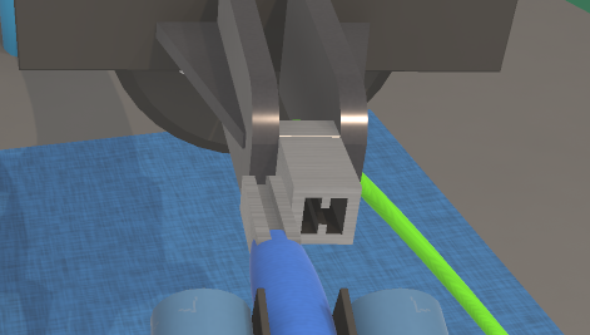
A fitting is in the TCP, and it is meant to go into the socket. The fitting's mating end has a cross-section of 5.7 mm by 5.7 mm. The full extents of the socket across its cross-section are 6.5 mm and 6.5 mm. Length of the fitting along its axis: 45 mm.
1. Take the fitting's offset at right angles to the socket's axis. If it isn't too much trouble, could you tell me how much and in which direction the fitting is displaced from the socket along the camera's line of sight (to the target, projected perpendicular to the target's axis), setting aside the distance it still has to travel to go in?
7.9 mm toward the camera

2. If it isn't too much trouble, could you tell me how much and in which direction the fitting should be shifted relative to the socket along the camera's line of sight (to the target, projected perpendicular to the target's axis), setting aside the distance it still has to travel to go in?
7.9 mm away from the camera

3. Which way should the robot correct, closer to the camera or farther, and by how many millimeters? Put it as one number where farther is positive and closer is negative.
+7.9 mm

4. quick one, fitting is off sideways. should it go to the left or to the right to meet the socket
to the right
